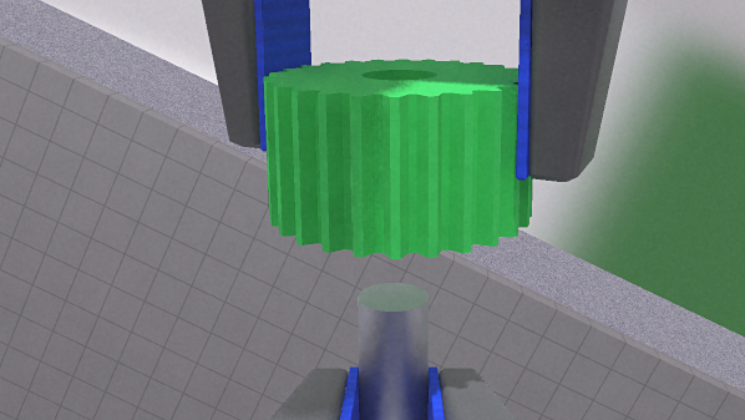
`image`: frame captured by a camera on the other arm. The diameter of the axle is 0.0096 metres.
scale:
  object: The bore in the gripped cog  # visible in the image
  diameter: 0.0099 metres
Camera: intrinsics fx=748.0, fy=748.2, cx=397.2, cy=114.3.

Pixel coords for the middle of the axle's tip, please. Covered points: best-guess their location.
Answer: (393, 296)
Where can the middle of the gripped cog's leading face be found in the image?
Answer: (400, 210)
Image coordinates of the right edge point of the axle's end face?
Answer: (428, 296)
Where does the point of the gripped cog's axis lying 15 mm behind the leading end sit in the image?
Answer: (399, 100)
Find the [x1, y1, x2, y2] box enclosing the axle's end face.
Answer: [357, 282, 428, 311]
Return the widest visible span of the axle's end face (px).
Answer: 71 px
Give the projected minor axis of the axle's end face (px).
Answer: 29 px
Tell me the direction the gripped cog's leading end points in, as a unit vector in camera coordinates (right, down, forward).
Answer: [0.01, 0.98, 0.19]
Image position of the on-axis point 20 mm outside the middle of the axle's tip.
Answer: (392, 151)
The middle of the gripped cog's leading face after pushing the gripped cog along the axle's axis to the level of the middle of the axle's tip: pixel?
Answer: (400, 290)
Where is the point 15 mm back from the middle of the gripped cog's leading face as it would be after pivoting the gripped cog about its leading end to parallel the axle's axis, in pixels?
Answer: (400, 100)
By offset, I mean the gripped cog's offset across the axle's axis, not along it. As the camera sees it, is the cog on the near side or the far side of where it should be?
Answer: the far side
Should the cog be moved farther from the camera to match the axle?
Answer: No
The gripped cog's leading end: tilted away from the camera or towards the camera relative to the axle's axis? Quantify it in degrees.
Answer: away, 1°
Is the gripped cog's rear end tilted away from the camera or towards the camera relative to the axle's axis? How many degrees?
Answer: towards, 1°
